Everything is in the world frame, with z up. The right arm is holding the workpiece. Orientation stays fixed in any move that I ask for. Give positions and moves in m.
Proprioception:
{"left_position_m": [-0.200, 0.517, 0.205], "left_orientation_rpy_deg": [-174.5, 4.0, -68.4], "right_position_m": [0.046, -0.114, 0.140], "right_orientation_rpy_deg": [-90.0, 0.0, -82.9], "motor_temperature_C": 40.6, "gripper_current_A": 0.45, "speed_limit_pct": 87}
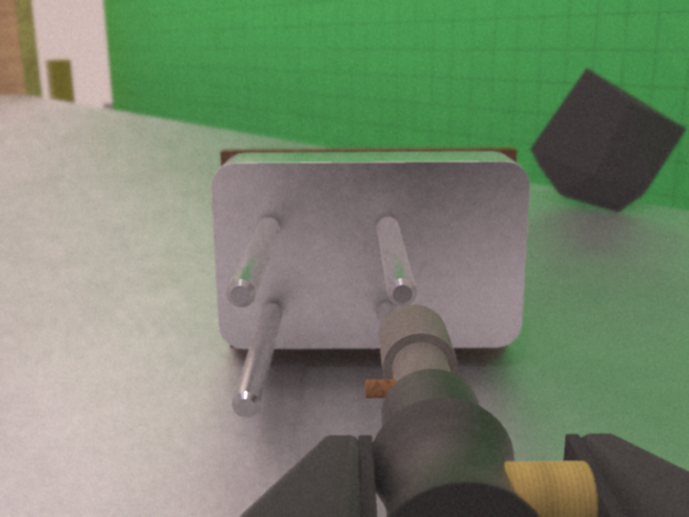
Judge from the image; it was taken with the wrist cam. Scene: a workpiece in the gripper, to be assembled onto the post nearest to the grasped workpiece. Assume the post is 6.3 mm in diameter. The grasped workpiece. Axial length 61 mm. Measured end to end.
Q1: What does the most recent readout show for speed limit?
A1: 87%
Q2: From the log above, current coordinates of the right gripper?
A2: [0.046, -0.114, 0.140]
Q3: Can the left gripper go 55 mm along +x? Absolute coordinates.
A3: [-0.145, 0.517, 0.205]
